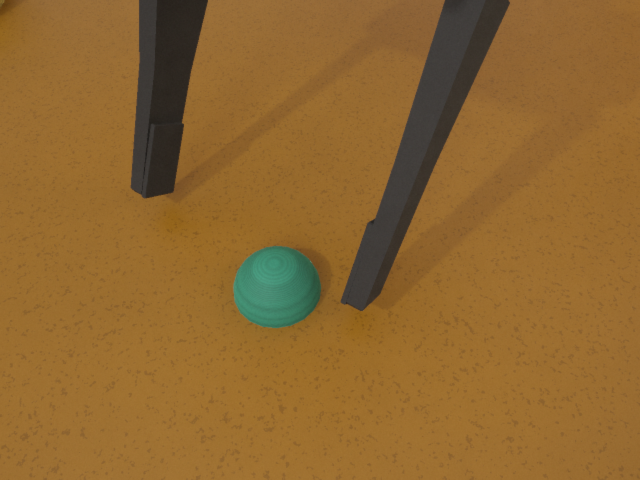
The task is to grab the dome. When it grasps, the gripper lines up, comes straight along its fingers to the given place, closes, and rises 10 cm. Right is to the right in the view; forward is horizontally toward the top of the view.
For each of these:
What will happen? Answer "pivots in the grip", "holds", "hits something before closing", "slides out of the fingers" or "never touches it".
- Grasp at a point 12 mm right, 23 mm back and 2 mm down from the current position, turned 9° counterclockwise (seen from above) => holds
